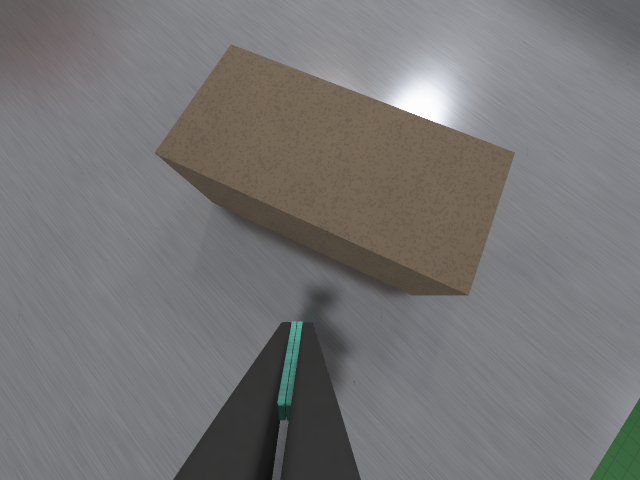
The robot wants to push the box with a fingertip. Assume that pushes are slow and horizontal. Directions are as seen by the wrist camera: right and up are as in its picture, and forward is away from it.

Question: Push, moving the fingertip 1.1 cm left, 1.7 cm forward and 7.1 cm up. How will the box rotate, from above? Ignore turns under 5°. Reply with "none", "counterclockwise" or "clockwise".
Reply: clockwise

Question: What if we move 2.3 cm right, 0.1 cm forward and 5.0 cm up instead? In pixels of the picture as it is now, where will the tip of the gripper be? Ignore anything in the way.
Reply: [351, 207]

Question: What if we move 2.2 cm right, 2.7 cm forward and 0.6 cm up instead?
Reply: [343, 297]

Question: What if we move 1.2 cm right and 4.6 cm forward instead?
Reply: [324, 299]

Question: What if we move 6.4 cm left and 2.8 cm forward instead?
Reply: [182, 308]

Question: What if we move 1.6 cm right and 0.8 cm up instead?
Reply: [336, 309]

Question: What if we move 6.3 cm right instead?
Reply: [448, 327]
